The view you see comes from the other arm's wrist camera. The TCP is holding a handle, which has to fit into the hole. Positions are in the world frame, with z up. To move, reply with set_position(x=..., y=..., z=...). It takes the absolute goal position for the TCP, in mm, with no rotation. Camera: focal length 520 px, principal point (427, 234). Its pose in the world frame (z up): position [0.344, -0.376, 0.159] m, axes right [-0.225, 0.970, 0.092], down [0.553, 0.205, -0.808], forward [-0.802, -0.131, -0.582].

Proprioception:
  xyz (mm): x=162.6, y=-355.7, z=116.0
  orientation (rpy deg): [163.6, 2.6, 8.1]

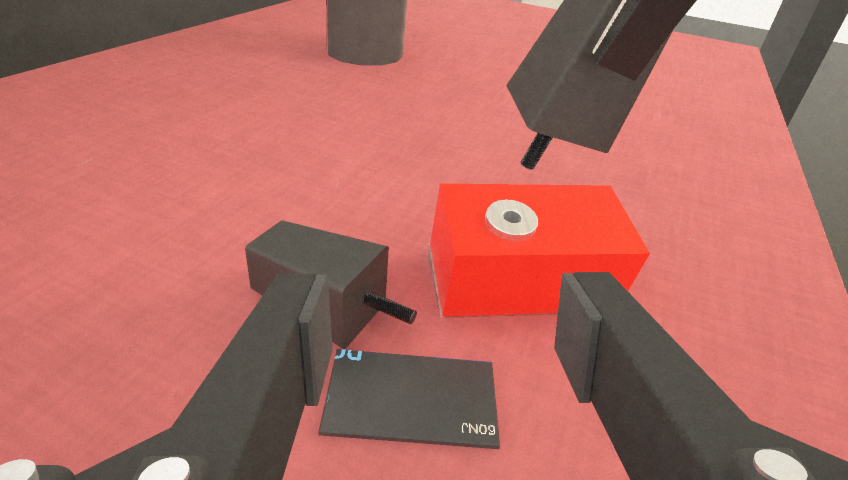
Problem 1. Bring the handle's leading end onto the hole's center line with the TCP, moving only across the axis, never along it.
set_position(x=163.9, y=-355.5, z=115.8)
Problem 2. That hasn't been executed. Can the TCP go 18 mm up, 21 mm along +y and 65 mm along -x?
set_position(x=97.6, y=-334.7, z=134.0)
